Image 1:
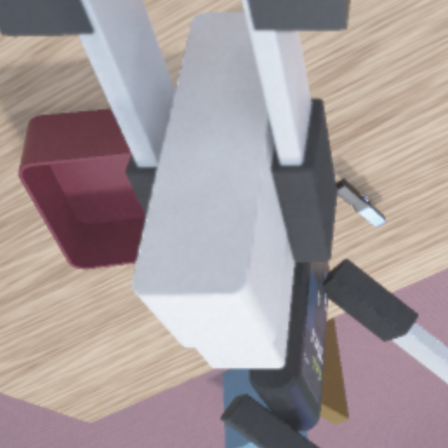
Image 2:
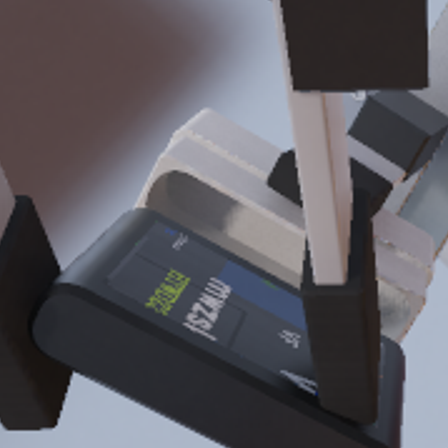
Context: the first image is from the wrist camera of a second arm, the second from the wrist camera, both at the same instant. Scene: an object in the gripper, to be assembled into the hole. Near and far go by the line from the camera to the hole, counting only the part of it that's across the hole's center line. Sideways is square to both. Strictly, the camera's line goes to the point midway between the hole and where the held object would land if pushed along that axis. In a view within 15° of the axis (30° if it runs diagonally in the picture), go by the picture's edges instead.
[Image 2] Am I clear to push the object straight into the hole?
Yes. It's lined up and straight, so guide it straight in.
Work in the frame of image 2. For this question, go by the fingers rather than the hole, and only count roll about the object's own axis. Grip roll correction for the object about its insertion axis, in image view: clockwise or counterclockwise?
counterclockwise
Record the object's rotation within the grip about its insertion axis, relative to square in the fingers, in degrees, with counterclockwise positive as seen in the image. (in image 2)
-32°
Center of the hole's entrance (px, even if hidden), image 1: (263, 242)
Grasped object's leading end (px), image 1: (282, 285)
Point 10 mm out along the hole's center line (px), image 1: (271, 262)
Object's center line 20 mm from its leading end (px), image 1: (295, 314)
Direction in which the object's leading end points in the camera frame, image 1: [-0.03, -0.51, -0.86]
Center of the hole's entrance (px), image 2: (280, 260)
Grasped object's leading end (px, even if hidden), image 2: (262, 303)
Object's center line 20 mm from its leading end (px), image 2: (242, 347)
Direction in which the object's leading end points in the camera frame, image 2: [0.01, -0.39, 0.92]
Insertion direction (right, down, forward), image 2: [0.01, -0.39, 0.92]
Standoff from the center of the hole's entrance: 24 mm
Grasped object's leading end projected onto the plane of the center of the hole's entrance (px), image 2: (281, 260)
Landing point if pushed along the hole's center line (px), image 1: (263, 241)
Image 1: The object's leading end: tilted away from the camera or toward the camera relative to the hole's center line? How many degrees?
0°
